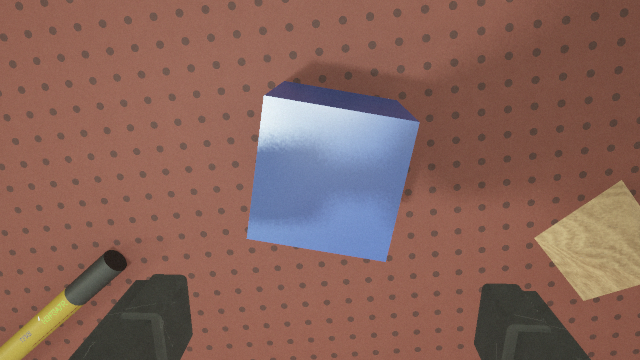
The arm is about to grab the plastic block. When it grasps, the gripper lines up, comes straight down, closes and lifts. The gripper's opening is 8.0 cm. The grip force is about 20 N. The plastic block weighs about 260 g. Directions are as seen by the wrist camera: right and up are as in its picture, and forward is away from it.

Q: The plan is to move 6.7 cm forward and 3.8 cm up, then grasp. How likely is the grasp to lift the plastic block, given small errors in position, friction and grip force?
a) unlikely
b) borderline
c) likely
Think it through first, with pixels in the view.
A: Open fingertips: (238, 175) and (420, 179)
Their height above the table: 6.4 cm
Way in: clear.
The fingers overlap it by 0.5 cm from their tips.
Width at the pads: 6.7 cm
Once gripped, the pads press on it about 10° from head-on.
Weight: about 260 g
Center of mass: (329, 162), 0.1 cm horizontally from the middle of where it's gripped
The pads can hold that.
Answer: c
